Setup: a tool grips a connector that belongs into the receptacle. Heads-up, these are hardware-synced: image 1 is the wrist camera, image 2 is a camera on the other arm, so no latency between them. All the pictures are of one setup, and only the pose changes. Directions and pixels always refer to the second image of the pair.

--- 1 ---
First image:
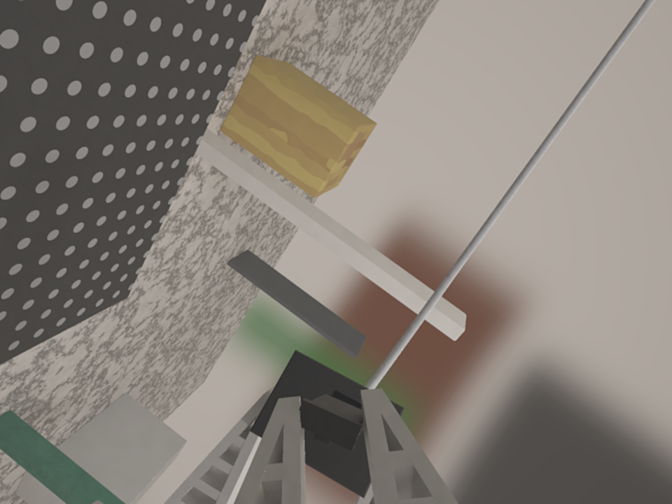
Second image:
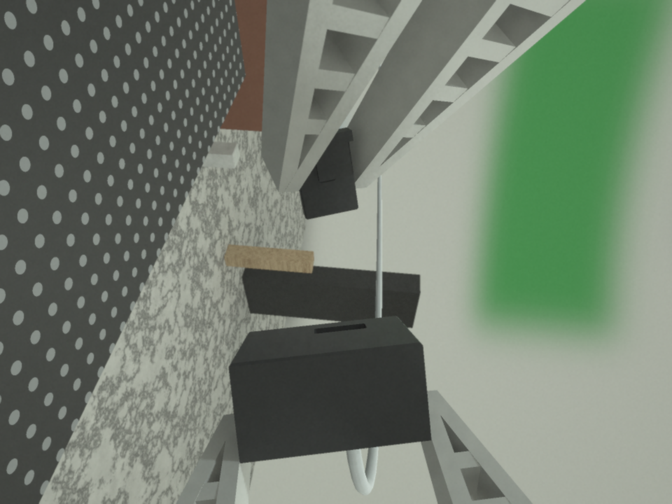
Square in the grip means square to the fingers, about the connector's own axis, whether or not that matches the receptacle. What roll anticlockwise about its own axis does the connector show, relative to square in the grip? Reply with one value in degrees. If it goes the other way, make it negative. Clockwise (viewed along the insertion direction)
-27
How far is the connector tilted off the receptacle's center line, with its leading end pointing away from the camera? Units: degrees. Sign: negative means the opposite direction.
19
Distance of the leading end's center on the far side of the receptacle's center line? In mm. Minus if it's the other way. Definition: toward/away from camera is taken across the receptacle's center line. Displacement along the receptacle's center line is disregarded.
-4.4
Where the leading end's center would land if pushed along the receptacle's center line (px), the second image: [343, 333]

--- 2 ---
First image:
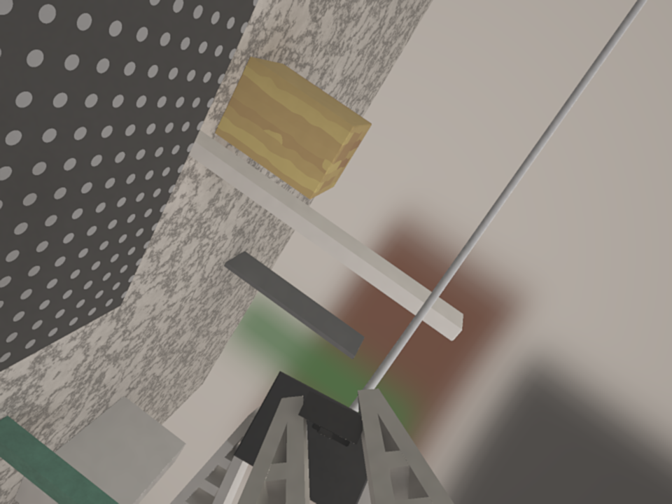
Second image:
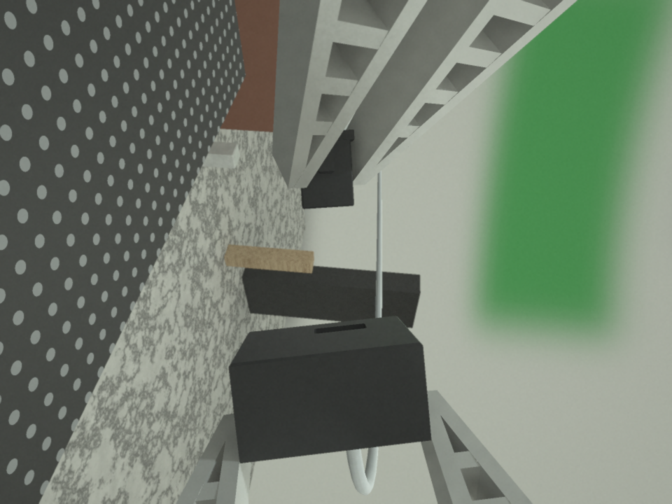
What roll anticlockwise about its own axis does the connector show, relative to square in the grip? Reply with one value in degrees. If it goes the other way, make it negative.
-31
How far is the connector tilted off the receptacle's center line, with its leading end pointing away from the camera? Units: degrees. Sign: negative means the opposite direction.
2
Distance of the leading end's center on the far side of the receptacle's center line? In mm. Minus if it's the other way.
-0.1
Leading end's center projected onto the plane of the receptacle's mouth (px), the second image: [340, 328]

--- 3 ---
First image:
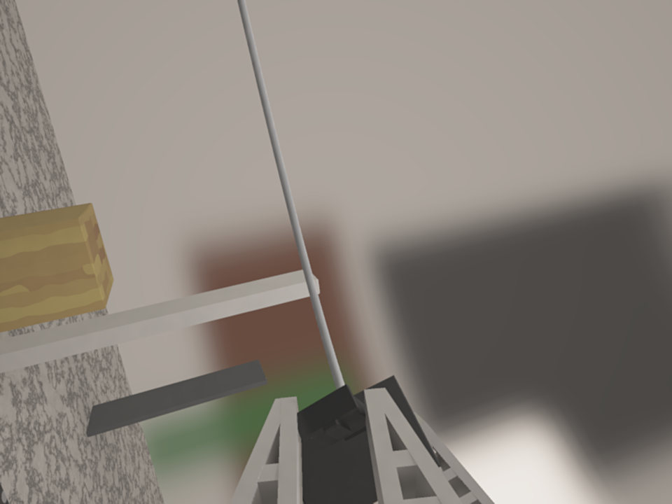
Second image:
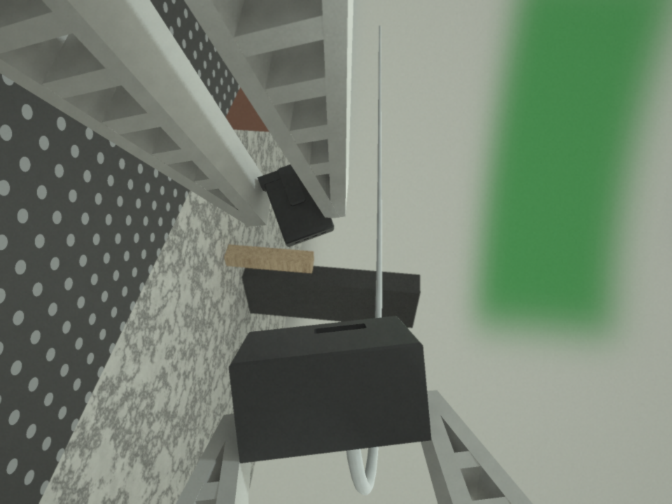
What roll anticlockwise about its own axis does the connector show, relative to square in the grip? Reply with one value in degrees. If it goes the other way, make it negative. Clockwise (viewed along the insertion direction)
20
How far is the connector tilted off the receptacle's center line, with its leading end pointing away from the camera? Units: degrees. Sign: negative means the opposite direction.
-13
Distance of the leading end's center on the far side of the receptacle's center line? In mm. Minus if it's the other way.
-0.3
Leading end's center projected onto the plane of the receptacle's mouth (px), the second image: [320, 330]
